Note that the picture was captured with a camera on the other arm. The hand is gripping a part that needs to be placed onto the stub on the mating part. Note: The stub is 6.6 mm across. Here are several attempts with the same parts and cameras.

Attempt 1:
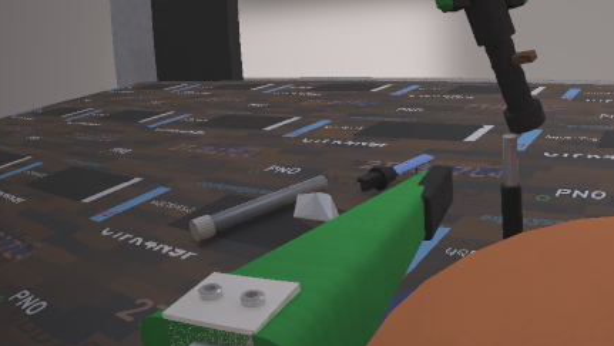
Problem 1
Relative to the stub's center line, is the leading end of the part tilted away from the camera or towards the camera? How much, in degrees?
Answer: Away, 11 degrees
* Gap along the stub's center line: 5.3 mm

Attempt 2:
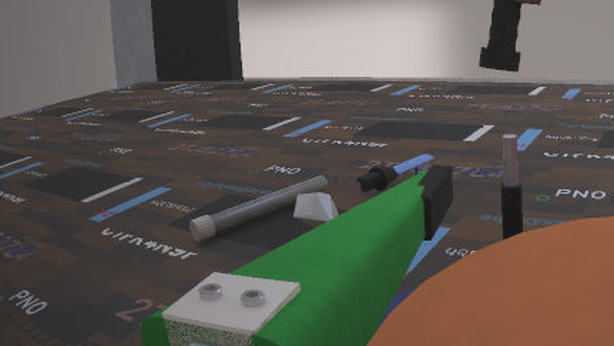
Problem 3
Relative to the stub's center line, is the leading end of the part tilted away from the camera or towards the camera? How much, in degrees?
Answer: Towards, 6 degrees
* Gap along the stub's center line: 31.6 mm

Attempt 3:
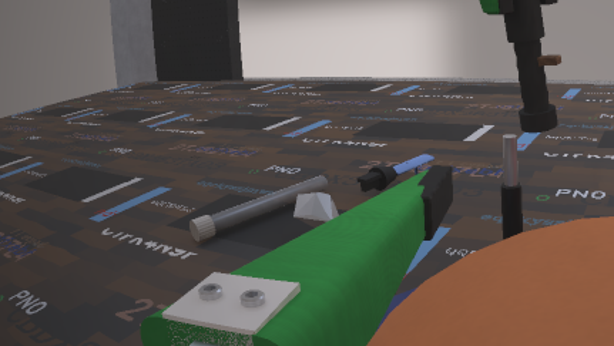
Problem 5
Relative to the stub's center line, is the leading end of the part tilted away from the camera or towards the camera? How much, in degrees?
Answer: Away, 5 degrees
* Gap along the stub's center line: 1.5 mm

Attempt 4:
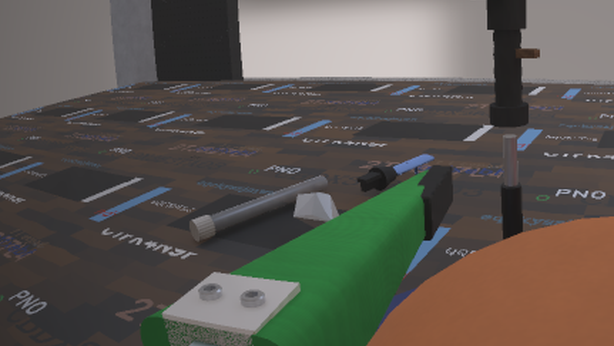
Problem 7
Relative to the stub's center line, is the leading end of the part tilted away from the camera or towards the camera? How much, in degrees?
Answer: 0 degrees
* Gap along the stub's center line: 6.1 mm
